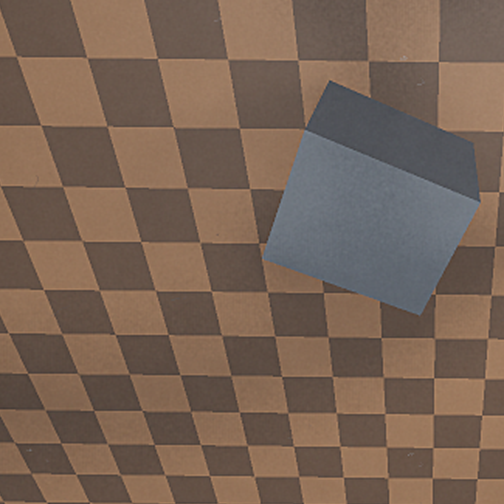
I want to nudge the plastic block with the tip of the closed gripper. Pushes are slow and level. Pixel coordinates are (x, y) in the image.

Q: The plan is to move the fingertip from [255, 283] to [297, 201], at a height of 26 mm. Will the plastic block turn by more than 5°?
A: Yes
